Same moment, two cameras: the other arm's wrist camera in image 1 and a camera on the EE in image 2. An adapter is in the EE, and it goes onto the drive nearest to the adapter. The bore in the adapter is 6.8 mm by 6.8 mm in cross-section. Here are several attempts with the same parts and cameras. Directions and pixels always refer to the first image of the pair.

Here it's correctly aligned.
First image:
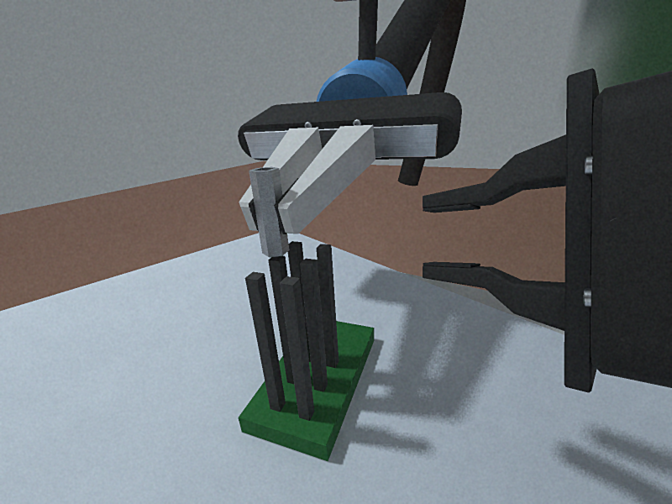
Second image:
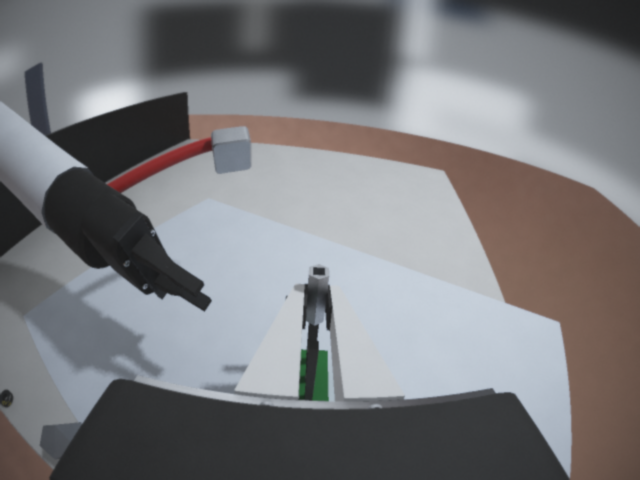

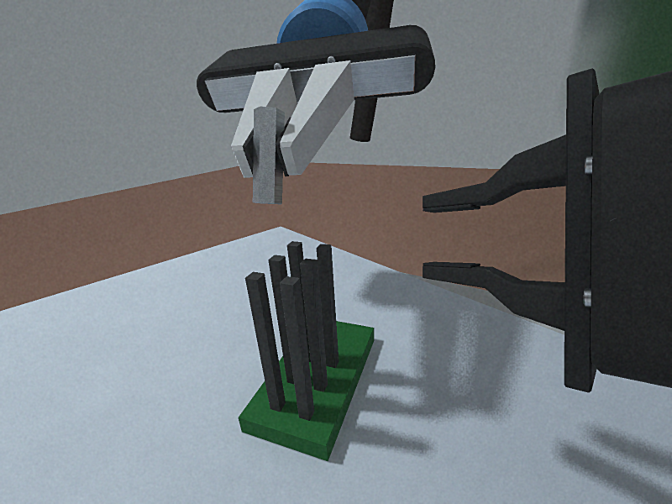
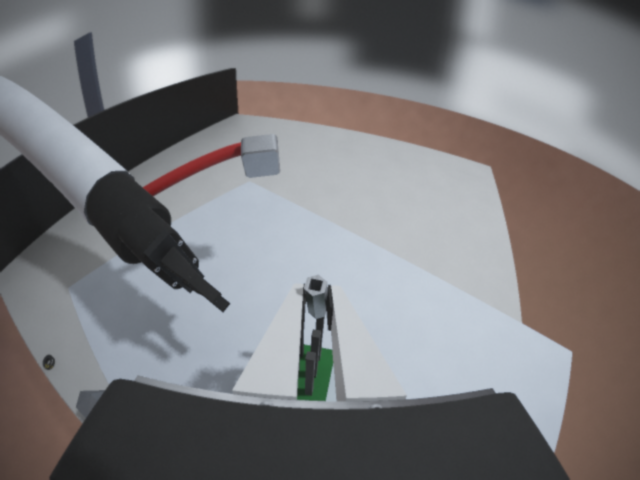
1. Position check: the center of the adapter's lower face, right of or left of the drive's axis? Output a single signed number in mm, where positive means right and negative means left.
-1
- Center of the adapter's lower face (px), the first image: [267, 203]
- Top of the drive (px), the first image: [276, 258]
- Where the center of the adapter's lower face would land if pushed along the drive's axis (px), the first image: [275, 259]

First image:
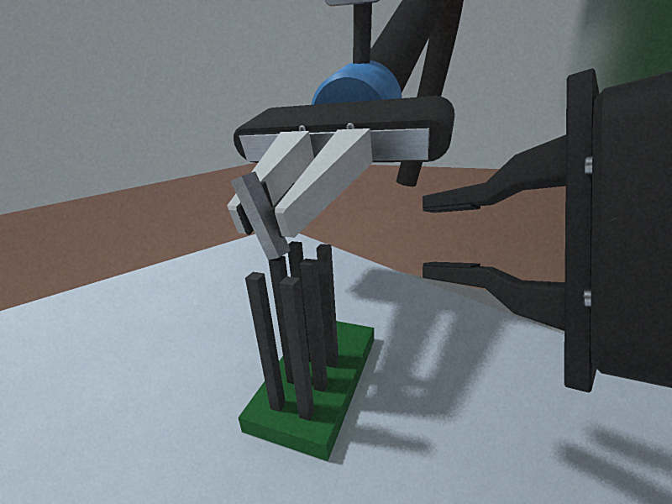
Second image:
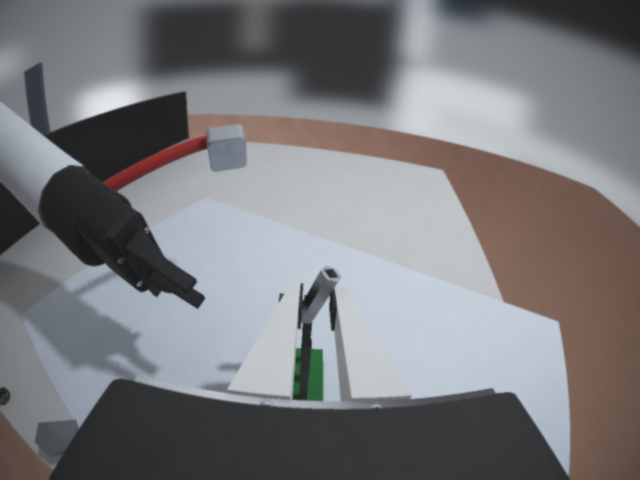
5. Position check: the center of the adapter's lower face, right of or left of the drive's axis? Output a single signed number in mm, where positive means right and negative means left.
2
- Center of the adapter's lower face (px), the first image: [279, 254]
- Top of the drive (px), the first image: [276, 258]
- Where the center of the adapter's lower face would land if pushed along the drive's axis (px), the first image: [279, 258]
